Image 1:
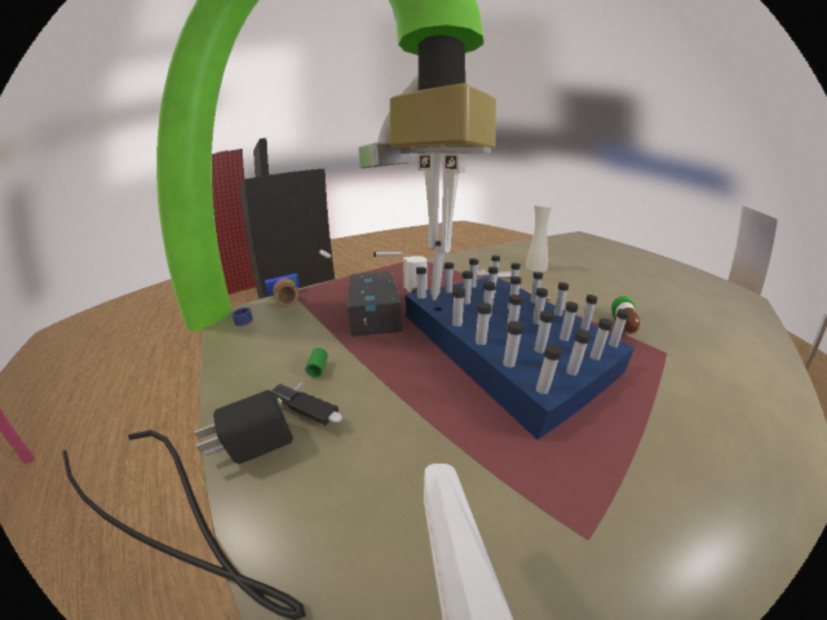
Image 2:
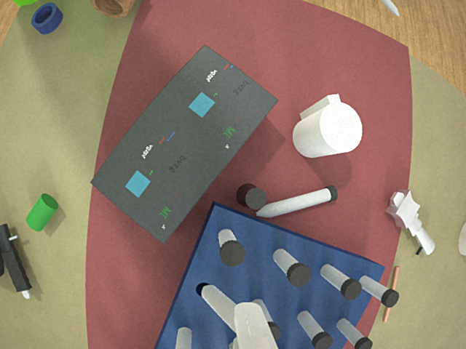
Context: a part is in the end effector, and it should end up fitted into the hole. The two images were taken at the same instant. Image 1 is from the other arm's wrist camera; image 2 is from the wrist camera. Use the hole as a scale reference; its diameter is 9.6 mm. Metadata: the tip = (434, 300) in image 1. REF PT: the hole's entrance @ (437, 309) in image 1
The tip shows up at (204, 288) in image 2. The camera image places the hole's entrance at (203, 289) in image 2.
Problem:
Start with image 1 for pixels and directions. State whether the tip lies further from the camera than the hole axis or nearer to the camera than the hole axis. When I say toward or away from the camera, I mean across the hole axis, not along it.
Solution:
further
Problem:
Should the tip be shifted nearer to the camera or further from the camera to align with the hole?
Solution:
nearer
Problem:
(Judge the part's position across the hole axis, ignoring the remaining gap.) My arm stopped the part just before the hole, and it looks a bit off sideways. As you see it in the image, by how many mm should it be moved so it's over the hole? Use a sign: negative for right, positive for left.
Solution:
-3.5 mm
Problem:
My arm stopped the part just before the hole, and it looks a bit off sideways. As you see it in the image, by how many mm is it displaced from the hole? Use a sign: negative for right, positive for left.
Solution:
+3.5 mm
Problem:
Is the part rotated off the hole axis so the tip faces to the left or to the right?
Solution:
left
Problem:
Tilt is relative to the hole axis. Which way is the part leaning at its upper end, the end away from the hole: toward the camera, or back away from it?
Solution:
Back away from it
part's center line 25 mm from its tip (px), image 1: (437, 274)
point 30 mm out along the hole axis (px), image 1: (438, 280)
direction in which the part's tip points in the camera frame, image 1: [-0.11, 0.98, 0.16]
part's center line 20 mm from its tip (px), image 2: (218, 300)
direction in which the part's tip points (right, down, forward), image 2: [-0.38, 0.09, 0.92]
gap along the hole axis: 7.8 mm
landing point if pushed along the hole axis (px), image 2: (204, 282)
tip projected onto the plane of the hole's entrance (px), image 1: (434, 307)
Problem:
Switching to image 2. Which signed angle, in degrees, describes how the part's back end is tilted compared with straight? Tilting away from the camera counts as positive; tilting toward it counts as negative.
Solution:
-5.7°
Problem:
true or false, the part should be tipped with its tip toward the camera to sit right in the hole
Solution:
true
